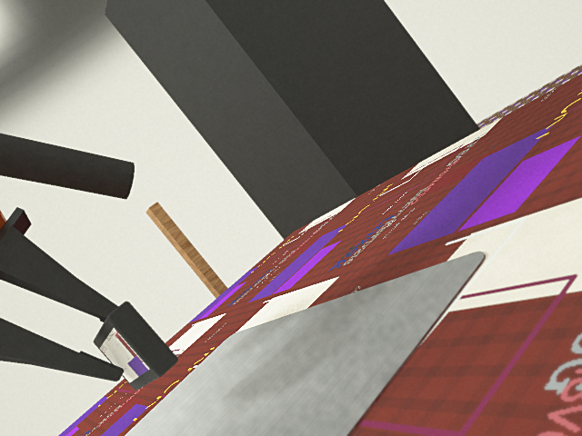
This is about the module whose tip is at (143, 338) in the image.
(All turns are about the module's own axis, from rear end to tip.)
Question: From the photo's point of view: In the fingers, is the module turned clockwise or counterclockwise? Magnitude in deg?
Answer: 22° clockwise
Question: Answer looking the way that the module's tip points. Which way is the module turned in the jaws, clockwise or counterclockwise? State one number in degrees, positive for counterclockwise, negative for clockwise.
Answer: +22
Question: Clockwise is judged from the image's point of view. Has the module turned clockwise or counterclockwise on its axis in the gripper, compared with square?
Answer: clockwise
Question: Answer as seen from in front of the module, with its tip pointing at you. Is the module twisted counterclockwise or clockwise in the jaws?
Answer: clockwise
